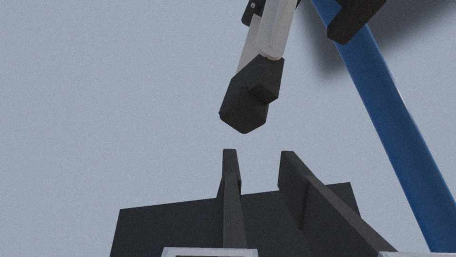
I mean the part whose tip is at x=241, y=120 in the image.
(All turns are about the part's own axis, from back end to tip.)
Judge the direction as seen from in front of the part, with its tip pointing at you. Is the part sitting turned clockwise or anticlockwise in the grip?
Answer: Clockwise
